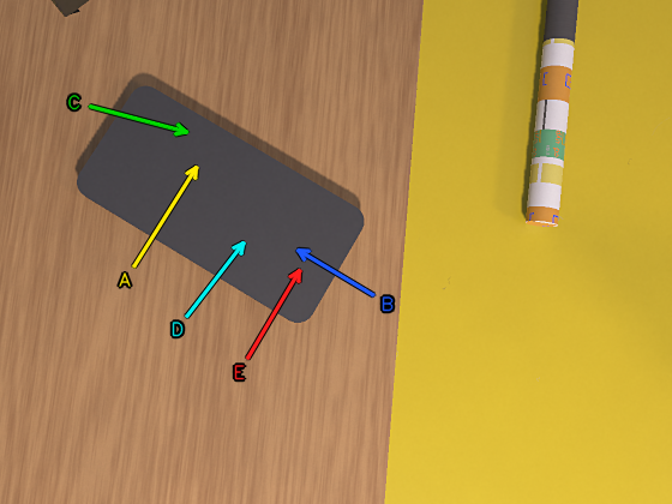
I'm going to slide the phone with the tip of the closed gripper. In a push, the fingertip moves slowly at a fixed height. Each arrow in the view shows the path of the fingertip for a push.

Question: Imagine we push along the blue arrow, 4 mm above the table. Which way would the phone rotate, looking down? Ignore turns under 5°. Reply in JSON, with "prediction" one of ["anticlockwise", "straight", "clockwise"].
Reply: {"prediction": "straight"}
